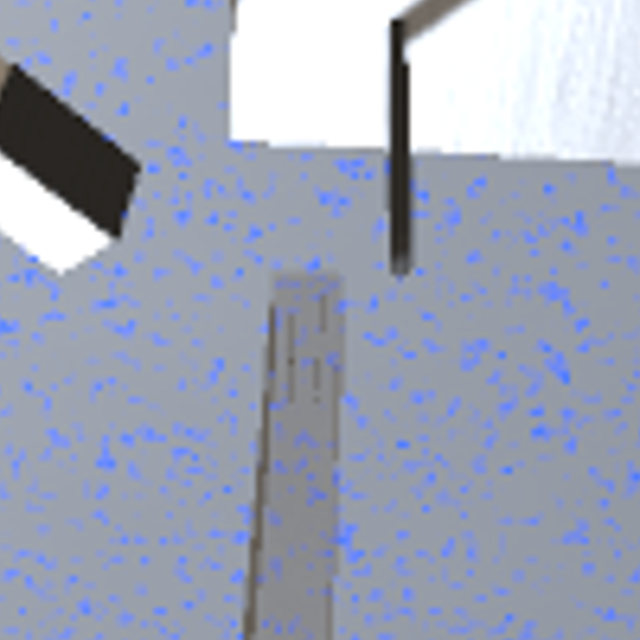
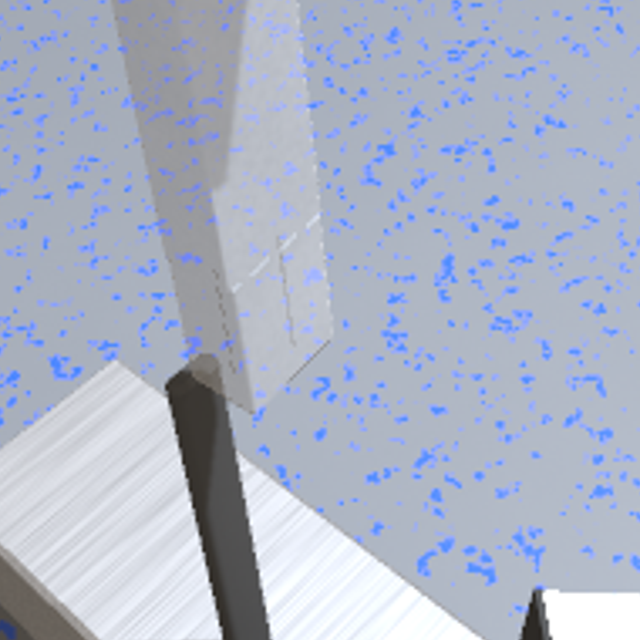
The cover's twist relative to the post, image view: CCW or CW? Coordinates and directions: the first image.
CCW
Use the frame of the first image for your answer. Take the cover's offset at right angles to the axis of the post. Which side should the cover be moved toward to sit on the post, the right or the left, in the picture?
right
